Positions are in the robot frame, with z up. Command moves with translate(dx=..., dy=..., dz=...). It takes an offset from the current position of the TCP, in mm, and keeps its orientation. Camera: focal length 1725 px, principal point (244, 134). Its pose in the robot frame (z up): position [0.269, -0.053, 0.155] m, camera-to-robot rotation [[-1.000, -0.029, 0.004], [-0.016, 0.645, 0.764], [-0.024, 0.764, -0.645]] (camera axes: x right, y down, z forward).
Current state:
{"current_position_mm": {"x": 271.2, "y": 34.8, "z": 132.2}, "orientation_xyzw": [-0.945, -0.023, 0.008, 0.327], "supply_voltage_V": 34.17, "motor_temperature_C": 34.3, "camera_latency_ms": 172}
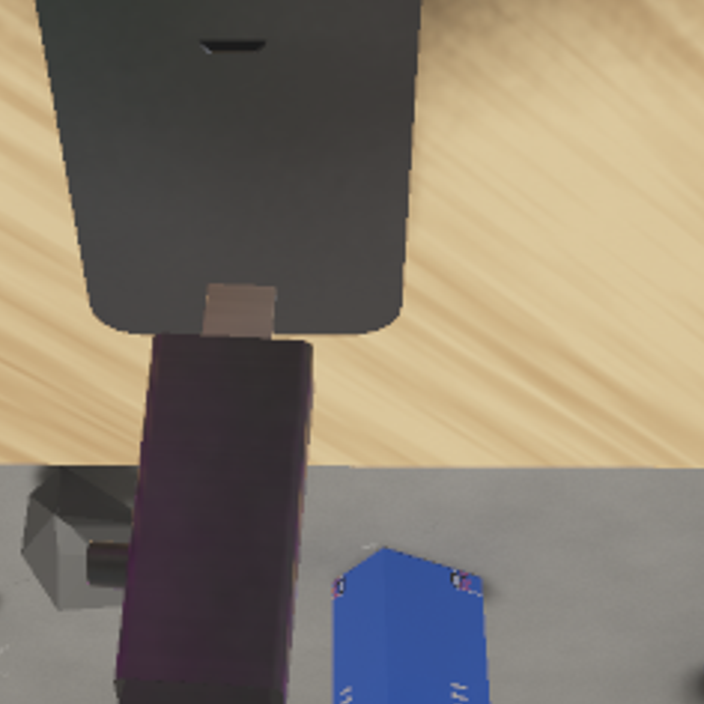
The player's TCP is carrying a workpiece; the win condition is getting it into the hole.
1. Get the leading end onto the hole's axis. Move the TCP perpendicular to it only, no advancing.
translate(dx=1.2, dy=-0.3, dz=0.0)
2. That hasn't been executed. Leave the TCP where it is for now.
translate(dx=0.0, dy=0.0, dz=0.0)
